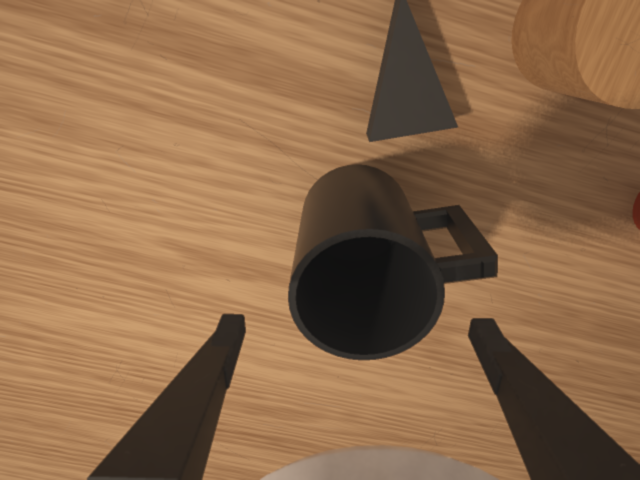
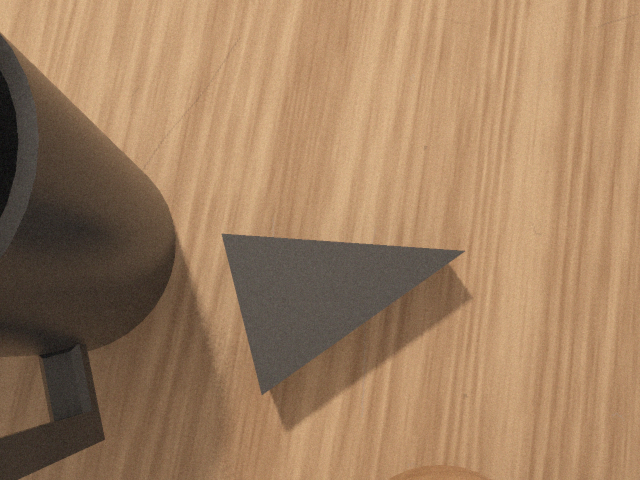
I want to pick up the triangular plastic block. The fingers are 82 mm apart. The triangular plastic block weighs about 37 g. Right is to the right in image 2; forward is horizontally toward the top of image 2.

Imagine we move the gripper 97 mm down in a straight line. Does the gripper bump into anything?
Yes.
